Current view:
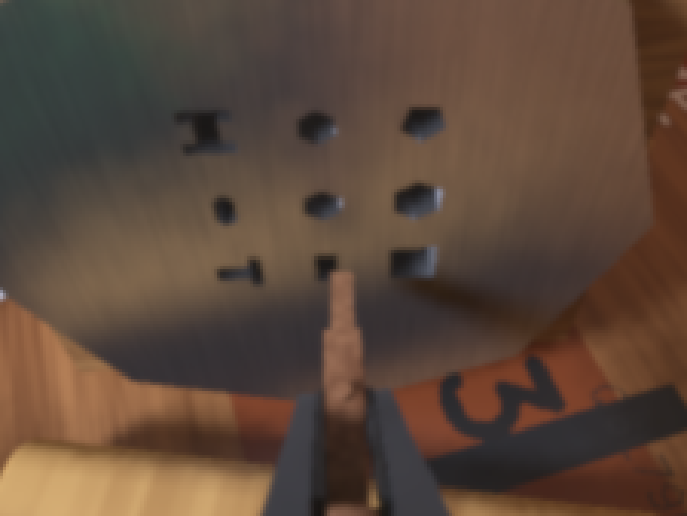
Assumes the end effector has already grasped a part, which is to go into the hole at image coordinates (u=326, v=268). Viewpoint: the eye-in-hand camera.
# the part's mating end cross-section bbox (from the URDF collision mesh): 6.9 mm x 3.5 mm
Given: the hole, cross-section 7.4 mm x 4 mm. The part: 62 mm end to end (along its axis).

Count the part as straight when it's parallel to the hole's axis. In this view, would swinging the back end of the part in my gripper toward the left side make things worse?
Yes

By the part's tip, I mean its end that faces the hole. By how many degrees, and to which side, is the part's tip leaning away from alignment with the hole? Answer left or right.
1.6 degrees, right

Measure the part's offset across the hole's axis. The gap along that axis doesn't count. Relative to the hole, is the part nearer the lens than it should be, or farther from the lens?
Nearer

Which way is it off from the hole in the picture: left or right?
Right

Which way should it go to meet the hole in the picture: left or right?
Left
